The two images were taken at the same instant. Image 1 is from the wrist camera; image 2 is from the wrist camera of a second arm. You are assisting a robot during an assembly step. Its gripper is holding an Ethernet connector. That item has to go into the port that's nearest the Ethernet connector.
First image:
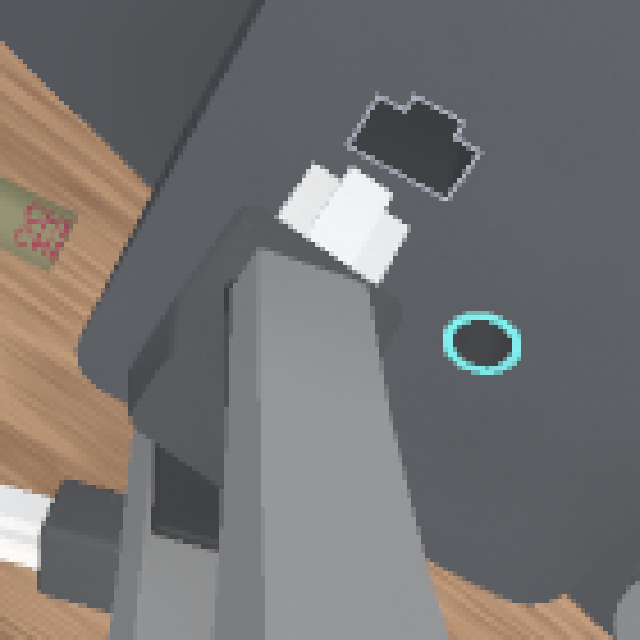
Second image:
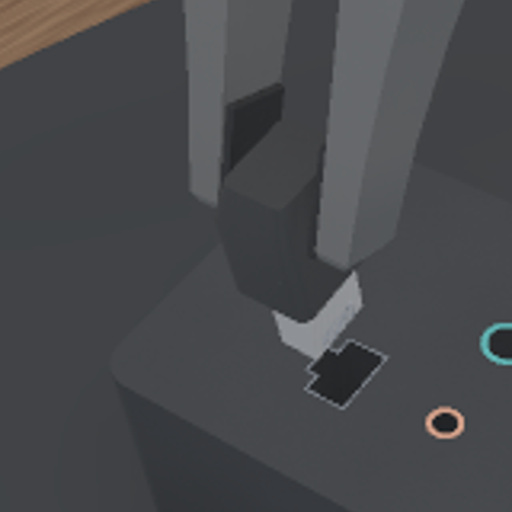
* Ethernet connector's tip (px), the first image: (347, 215)
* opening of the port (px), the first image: (413, 148)
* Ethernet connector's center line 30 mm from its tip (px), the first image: (240, 387)
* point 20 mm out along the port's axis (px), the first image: (379, 258)
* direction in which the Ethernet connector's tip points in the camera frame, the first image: [0.36, -0.57, 0.74]
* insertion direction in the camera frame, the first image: [0.25, -0.64, 0.73]
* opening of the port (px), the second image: (346, 373)
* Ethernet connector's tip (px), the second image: (323, 324)
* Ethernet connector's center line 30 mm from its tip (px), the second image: (290, 195)
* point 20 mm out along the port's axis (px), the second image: (338, 289)
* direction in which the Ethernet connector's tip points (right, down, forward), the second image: [0.06, 0.47, 0.88]
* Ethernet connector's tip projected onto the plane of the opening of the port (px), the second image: (330, 391)
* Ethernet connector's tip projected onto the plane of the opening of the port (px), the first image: (377, 128)
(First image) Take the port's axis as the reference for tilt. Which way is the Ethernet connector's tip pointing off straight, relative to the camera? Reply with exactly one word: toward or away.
away
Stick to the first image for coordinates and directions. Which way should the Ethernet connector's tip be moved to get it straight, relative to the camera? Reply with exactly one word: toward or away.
toward
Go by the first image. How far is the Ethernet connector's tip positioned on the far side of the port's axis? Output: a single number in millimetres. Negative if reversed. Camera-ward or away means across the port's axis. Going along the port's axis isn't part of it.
-1.0
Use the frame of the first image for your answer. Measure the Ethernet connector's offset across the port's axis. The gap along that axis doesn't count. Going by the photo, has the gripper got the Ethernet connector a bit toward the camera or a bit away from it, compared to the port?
A bit toward the camera, 1.0 mm.
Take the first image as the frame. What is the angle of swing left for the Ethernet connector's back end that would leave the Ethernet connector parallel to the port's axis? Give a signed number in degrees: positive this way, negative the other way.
-8
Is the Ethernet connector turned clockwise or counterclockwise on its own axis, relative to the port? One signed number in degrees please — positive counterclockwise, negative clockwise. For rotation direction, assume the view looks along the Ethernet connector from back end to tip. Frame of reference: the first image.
-2
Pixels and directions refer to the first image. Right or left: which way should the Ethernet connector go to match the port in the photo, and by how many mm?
Right, 4.4 mm
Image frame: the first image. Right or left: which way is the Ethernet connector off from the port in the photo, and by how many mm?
Left, 4.4 mm
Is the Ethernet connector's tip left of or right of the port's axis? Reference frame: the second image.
left
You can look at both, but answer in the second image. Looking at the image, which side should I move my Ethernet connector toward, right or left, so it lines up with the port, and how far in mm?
Right, 2.9 mm
